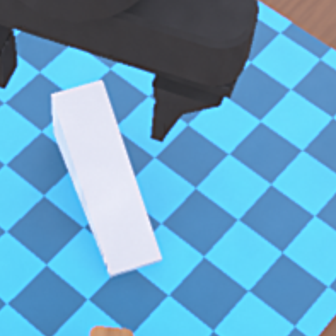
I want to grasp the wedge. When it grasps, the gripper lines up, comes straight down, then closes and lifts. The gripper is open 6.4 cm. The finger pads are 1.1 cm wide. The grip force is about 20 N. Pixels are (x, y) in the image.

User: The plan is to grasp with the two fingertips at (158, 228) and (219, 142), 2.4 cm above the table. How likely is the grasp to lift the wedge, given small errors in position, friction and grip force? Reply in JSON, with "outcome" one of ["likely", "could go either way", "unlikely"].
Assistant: {"outcome": "unlikely"}
